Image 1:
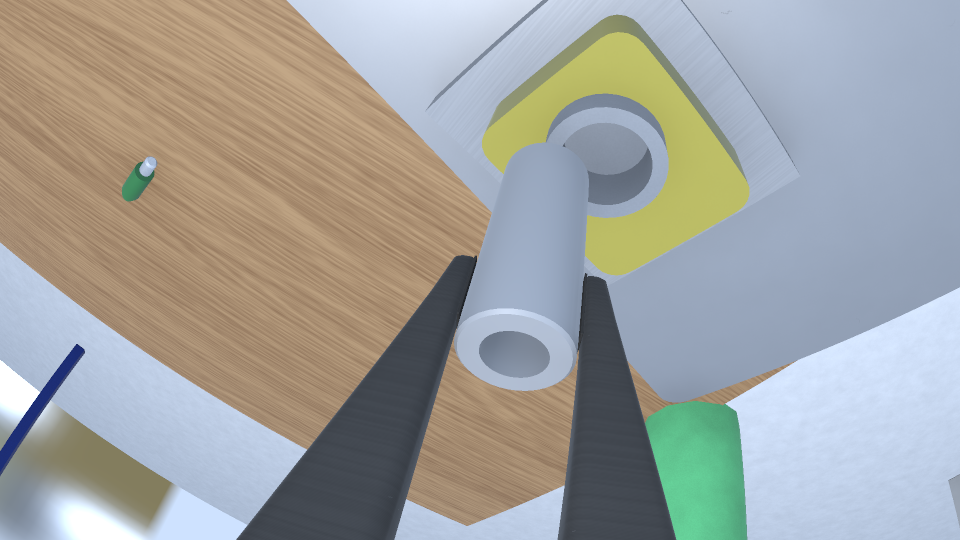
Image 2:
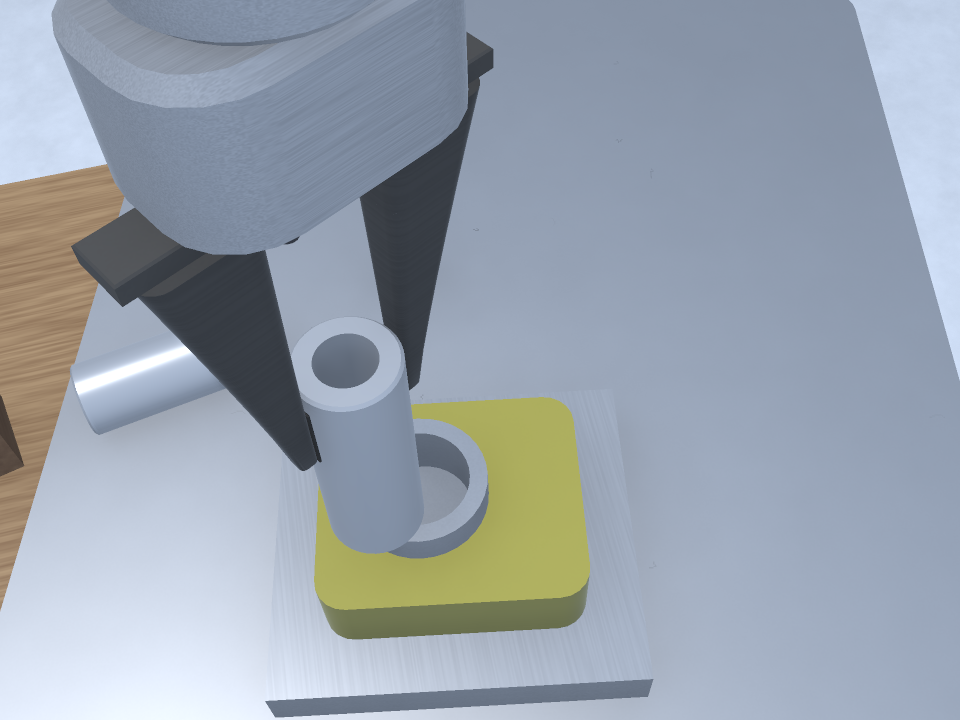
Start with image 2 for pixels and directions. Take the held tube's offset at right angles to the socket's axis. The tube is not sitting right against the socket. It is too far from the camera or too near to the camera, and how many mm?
Too near to the camera, by 14.2 mm.

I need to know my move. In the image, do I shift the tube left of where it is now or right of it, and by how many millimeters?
Right of it, 15.3 mm
